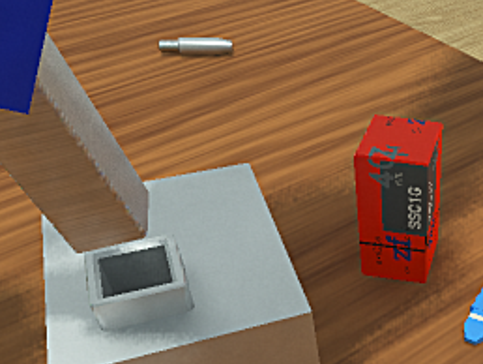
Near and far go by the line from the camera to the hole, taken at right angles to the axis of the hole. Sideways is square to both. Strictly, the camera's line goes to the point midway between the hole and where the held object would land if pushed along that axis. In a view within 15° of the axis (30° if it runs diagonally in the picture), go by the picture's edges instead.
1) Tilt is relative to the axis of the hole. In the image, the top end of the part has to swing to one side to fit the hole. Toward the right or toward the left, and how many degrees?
Toward the right, 12°
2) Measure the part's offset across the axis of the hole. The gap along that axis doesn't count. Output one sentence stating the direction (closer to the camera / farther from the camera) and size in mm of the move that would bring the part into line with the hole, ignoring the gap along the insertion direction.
Move it 7 mm farther from the camera.
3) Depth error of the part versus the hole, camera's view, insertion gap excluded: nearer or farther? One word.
nearer
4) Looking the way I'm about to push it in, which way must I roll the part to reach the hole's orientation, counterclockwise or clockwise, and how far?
Counterclockwise, 11°.
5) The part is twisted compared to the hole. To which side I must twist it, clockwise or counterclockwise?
Counterclockwise
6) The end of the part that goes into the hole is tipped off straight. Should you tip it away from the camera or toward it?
toward
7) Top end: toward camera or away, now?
toward
